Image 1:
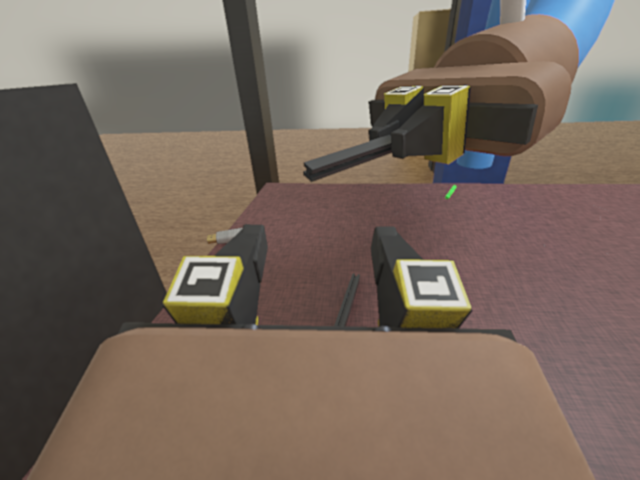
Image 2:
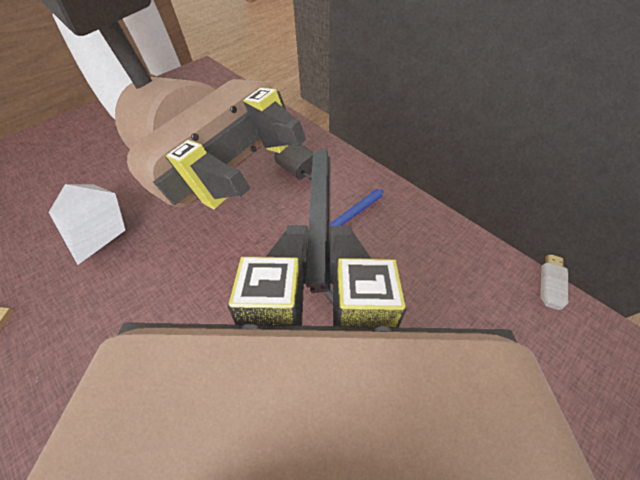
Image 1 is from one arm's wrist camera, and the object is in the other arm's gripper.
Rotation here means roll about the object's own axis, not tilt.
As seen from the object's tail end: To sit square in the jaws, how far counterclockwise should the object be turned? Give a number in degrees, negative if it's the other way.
-18
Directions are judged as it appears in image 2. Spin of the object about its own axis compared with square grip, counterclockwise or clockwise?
Counterclockwise
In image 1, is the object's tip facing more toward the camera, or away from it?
Toward
